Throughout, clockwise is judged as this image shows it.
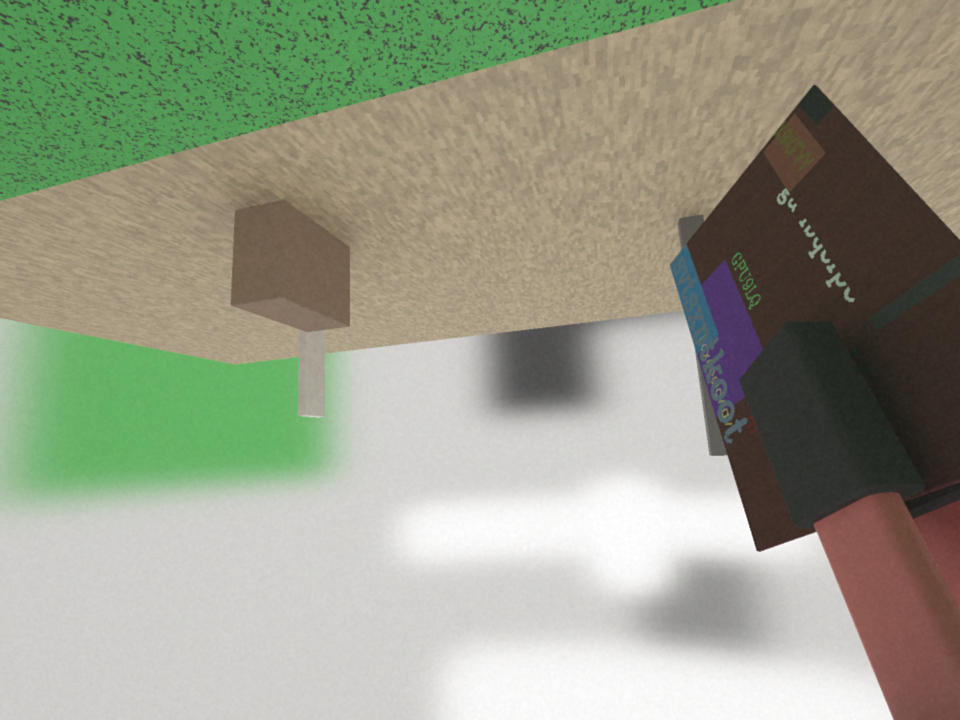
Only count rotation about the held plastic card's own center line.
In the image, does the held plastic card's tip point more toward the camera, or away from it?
away
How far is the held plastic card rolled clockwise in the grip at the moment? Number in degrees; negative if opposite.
17
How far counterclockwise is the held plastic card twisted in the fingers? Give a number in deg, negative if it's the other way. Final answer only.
-17
